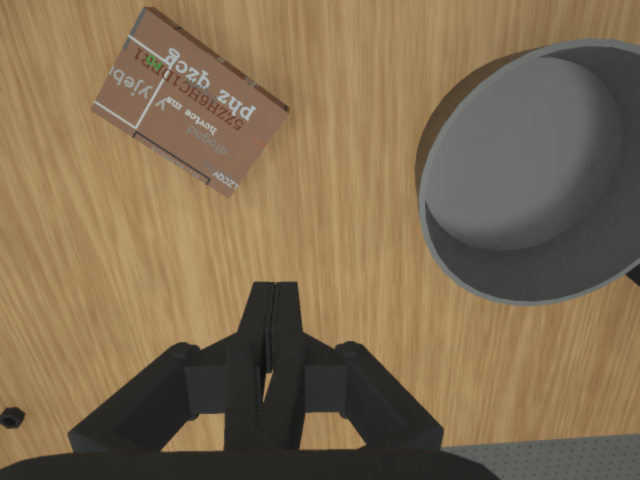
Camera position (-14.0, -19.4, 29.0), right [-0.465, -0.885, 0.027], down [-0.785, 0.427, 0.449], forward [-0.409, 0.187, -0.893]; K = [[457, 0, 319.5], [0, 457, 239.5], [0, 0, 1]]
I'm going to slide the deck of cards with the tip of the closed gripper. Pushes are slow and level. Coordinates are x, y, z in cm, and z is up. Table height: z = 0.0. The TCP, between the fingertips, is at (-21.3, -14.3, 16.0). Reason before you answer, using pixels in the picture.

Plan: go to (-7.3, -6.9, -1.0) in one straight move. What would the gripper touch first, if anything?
Path of the gripper's tip: (276, 302) to (59, 9)
Height above the table: 16.0 cm to -1.0 cm
After 21.9 cm, a finger hits the table at (61, 3).
Answer: The table
